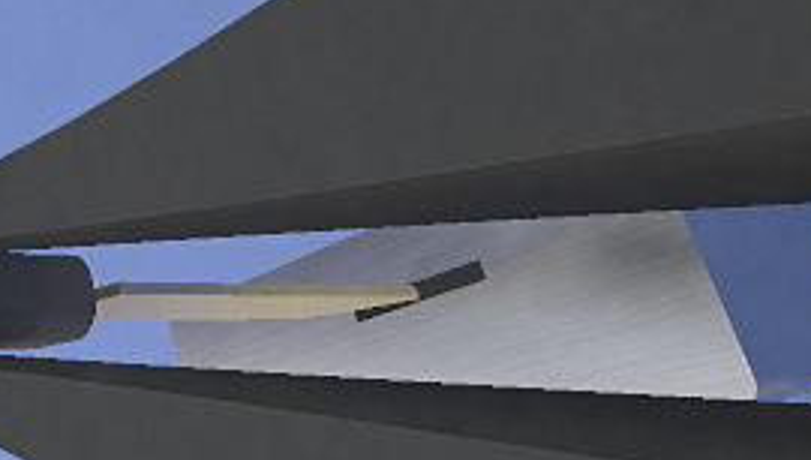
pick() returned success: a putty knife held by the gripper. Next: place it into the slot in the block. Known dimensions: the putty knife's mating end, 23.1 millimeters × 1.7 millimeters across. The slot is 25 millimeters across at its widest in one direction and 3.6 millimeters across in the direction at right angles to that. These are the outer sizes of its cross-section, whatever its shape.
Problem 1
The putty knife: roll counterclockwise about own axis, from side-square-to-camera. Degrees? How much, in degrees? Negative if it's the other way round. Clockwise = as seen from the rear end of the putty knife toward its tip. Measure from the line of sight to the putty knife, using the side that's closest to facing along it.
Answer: +10
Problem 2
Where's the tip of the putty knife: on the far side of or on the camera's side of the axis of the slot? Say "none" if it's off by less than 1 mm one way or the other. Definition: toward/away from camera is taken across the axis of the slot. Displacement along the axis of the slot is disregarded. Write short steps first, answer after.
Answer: Tip at (380, 303), slot at (414, 292)
Gap along the axis ≈ 8.8 mm
Pushed straight in, it lands at (408, 300)
Its miss has a component of 7.4 px away from the camera
Scale that way ≈ 5.39 px/mm
Offset = 7.4 / 5.39 = 1.4 mm
=> far side
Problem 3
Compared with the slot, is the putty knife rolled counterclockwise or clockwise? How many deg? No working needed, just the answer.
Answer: 8° clockwise
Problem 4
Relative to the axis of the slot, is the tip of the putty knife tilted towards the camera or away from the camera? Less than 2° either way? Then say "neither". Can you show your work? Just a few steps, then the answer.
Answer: Tip at (380, 303)
50 mm back along its center line: (175, 303)
If it were straight, that would be at (183, 324)
The difference has a component of 5.9 px away from the camera
At about 5.13 px/mm, that's 5.9 / 5.13 = 1.2 mm
Its rear end leans asin(1.2 / 50) = 1° that way, so its tip points towards the camera
=> neither
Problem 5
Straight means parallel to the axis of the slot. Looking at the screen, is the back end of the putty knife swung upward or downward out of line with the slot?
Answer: upward
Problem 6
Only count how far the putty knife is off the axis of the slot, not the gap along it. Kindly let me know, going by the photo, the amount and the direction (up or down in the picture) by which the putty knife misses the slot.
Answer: Down, 1.2 mm
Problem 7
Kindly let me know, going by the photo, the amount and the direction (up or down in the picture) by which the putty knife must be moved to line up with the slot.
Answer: Up, 1.2 mm
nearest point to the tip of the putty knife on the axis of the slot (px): (386, 295)
